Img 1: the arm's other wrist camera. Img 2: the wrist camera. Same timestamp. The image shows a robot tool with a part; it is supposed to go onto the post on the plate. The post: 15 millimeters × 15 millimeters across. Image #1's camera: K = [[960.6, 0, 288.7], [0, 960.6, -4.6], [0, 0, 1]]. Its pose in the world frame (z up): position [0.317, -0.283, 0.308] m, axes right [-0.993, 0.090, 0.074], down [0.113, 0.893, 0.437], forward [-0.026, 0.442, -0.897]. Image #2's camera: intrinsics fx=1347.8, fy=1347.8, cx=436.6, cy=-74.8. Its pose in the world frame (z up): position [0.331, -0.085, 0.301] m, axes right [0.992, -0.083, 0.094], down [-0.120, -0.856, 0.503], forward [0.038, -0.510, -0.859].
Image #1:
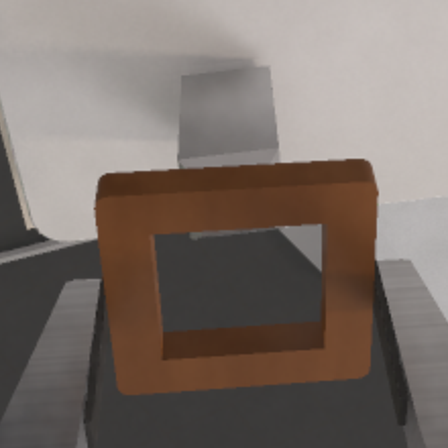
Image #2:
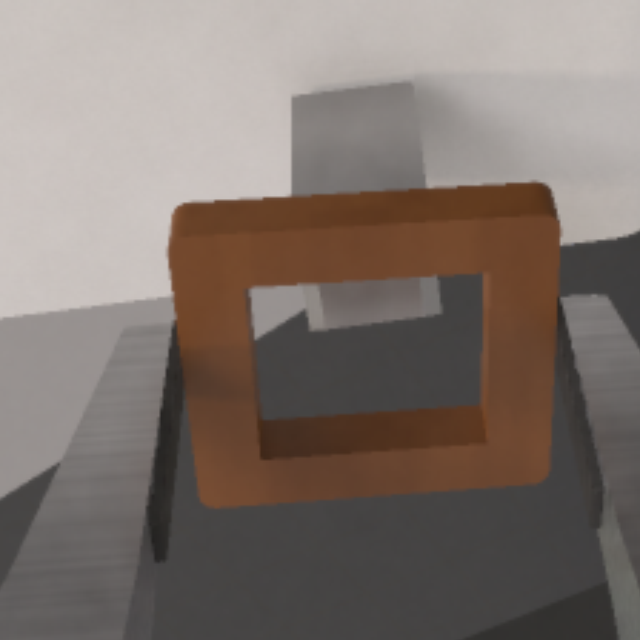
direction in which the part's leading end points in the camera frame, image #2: [-0.08, -0.47, 0.88]
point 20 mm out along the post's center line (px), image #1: (237, 299)
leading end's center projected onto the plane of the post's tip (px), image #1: (238, 222)
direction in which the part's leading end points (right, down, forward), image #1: [-0.08, -0.47, 0.88]
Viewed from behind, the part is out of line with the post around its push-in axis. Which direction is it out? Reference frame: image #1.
Clockwise
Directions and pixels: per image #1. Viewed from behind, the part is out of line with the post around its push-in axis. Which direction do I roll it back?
Counterclockwise
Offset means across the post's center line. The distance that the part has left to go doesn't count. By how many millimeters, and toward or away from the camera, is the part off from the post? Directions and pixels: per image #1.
3.7 mm away from the camera.
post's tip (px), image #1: (234, 203)
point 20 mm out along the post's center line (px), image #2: (380, 438)
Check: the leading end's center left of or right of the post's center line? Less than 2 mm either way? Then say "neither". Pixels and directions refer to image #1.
neither
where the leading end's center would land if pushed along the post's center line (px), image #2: (364, 262)
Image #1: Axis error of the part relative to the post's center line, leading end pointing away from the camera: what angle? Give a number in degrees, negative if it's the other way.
-2
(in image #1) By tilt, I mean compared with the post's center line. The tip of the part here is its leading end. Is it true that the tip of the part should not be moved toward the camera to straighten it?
Yes
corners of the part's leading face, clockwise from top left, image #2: (170, 201), (553, 178), (541, 443), (204, 468)
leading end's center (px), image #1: (240, 267)
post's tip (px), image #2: (369, 287)
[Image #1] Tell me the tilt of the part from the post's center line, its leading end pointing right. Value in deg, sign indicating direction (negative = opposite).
-1
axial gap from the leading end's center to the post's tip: 9.8 mm
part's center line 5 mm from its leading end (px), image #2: (371, 368)
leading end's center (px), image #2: (369, 331)
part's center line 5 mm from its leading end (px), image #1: (241, 293)
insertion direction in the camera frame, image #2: [-0.09, -0.50, 0.86]
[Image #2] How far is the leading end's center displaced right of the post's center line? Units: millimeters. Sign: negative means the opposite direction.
-0.4
